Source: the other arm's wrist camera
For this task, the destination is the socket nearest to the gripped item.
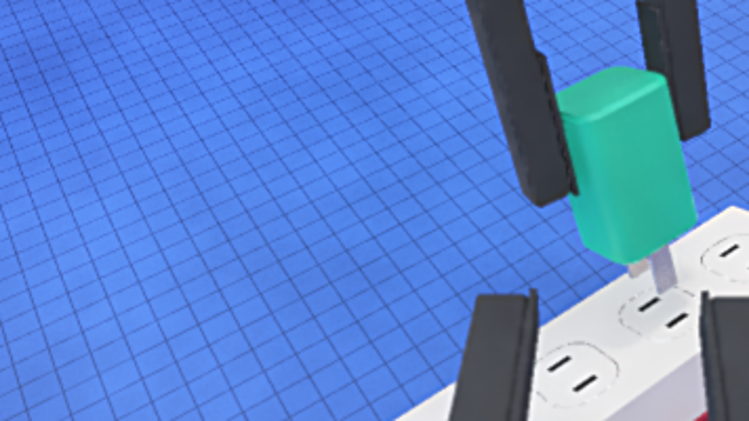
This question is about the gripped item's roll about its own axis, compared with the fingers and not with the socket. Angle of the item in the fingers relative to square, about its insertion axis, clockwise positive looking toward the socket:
-8°

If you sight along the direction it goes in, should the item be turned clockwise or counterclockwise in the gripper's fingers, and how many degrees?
Clockwise, 8 degrees
